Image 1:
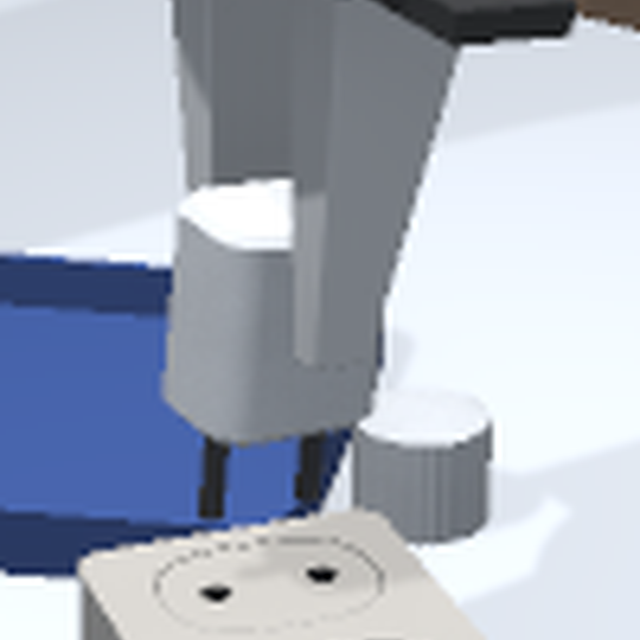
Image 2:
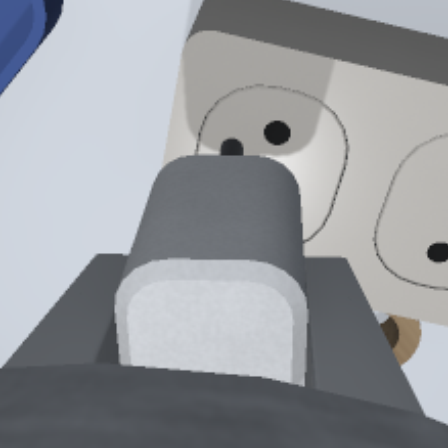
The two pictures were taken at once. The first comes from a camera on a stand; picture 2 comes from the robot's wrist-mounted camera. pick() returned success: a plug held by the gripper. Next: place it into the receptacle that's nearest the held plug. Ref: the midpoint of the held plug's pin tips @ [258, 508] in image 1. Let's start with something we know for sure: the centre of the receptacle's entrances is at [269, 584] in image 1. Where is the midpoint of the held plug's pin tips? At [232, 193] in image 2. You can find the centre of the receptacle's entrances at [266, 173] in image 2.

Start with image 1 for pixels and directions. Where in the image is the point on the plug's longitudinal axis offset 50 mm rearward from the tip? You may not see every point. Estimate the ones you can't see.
[284, 239]
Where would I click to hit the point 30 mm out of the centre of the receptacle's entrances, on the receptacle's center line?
[268, 426]
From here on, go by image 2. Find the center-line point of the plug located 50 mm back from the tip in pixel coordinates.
[214, 346]
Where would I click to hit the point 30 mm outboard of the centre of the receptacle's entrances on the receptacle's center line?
[257, 254]
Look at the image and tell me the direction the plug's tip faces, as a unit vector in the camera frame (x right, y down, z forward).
[0.03, -0.48, 0.88]
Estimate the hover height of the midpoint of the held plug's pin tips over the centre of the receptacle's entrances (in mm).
11 mm
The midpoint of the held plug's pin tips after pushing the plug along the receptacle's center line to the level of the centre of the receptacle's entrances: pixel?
[237, 166]
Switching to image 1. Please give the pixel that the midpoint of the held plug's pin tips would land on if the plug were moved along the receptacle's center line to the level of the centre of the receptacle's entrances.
[259, 567]
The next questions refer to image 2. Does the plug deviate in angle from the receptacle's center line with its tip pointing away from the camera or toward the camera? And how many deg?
away, 5 degrees
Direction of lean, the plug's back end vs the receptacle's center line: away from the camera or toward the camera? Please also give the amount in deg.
toward, 5 degrees
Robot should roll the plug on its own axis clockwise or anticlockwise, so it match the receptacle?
clockwise
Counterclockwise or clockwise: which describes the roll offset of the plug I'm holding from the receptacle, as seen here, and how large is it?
Counterclockwise, 12°.
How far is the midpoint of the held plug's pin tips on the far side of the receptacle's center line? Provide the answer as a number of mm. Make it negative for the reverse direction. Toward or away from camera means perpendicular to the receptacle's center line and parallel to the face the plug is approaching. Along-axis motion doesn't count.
-1
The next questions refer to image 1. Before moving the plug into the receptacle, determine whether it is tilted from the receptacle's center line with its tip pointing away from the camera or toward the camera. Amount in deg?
0 degrees
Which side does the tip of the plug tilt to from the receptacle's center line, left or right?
left
